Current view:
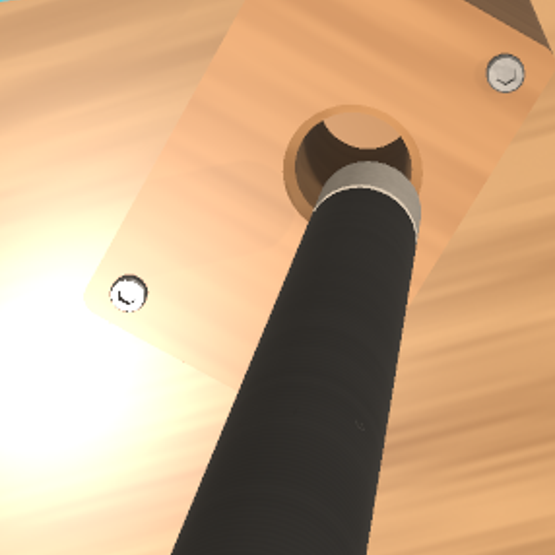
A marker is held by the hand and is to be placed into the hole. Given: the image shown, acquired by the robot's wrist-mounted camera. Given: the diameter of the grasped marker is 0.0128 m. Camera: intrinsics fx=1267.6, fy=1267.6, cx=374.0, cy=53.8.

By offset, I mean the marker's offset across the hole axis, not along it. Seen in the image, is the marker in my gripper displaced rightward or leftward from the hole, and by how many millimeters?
Rightward, 3 mm
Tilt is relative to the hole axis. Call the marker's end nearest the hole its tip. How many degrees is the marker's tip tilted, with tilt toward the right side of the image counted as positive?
3°
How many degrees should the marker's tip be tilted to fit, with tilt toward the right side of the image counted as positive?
-3°
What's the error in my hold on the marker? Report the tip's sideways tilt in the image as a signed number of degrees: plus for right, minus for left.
3°
